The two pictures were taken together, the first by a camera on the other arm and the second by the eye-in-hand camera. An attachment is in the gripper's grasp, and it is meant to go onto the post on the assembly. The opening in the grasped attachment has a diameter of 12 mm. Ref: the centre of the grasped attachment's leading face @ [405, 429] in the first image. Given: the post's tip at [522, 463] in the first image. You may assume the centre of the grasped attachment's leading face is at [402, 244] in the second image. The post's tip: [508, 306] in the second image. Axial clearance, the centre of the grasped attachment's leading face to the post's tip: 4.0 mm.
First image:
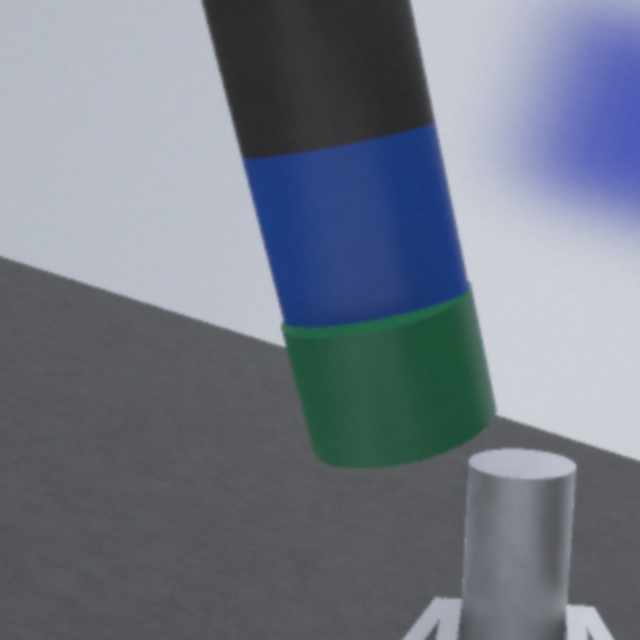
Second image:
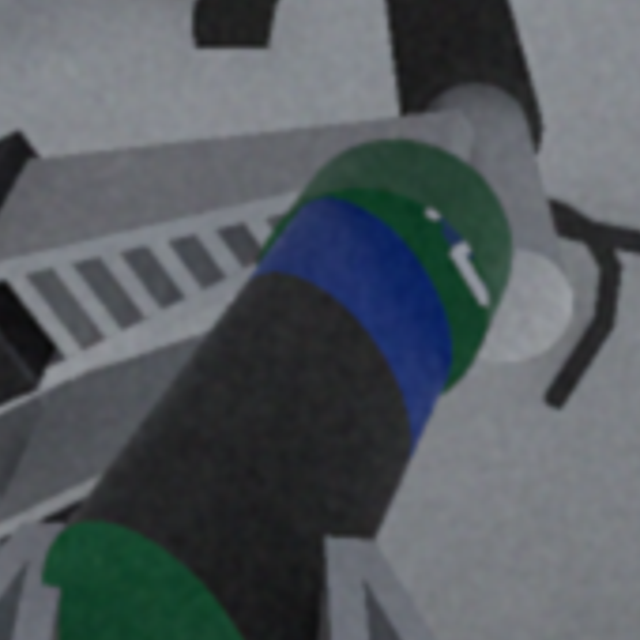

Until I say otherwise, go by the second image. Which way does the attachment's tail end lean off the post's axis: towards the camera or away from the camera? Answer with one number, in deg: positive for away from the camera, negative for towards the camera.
-9.3
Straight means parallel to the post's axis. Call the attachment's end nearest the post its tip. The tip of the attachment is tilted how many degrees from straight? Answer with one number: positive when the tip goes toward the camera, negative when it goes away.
-9.3°
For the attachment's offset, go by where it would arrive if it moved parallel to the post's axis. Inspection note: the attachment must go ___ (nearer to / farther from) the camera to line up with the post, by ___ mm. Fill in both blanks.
Farther from, 9.9 mm
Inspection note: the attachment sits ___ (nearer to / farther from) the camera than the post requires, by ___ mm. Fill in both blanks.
Nearer to, 9.9 mm
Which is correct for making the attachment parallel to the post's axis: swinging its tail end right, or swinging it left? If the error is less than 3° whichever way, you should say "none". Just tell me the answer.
right
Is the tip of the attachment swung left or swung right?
It's swung right.
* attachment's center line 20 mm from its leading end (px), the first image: [363, 245]
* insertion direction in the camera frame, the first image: [-0.06, 0.99, 0.16]
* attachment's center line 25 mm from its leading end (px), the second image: [338, 354]
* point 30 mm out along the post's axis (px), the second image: [546, 494]
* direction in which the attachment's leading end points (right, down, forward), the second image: [0.26, -0.25, 0.93]
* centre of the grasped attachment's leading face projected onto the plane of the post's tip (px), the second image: [399, 223]
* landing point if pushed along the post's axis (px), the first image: [404, 466]
